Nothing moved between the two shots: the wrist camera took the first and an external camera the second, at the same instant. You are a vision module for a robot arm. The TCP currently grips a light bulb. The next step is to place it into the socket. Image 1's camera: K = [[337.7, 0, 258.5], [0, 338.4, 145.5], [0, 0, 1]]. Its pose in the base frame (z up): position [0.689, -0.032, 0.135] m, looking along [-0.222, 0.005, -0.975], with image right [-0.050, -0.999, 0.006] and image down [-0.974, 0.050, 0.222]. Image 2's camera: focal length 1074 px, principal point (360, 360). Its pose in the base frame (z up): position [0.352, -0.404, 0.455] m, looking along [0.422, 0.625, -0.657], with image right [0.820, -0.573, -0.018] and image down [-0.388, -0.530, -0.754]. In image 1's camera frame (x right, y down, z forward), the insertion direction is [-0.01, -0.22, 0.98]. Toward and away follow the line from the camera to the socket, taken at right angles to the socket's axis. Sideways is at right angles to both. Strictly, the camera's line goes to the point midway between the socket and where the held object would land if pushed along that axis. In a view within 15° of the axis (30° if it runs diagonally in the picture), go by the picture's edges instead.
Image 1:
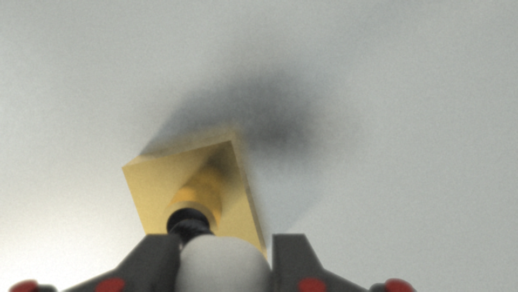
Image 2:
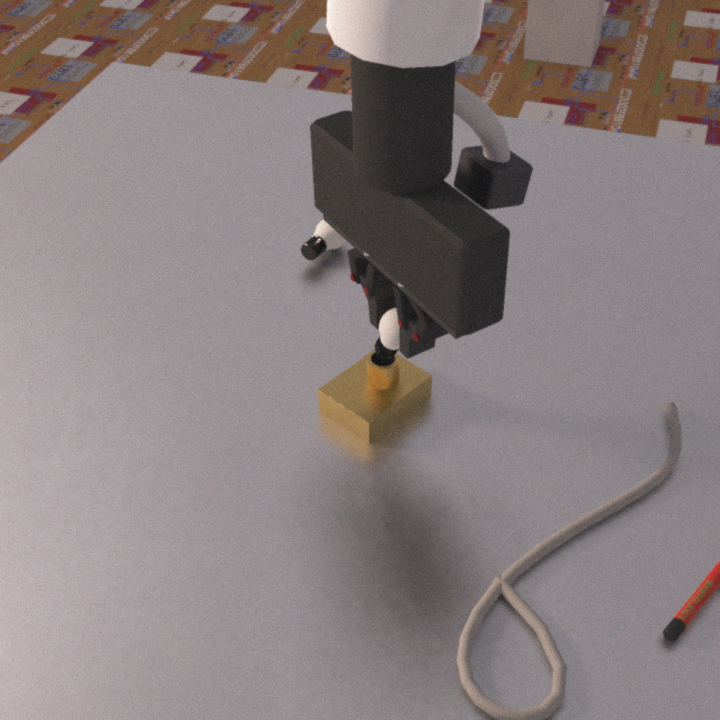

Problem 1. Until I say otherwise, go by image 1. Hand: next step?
Tilt the light bulb's rear end 26 deg to the left and 14 deg away from the viewer, pivoting on its leading end. Shift the light bulb 0.12 cm to the left and 0.11 cm away from the viewer. Then guide it straight in.
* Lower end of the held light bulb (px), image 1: (187, 239)
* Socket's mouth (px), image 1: (188, 228)
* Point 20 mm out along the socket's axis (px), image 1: (174, 260)
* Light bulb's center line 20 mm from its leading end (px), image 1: (211, 269)
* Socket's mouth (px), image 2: (383, 358)
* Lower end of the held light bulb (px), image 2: (385, 348)
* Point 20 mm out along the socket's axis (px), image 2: (382, 332)
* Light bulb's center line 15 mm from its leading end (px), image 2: (392, 338)
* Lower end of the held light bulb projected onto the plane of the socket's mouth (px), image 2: (385, 359)
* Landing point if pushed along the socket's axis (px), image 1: (192, 226)

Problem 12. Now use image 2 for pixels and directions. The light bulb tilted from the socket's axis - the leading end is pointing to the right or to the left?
Left

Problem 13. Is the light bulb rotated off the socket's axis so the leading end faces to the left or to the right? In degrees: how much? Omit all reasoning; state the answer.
17 deg left

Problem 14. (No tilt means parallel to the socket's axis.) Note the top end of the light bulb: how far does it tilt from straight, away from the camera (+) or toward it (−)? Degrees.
-24°

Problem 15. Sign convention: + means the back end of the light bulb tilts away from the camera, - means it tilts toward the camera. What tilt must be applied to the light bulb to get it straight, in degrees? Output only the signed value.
+24
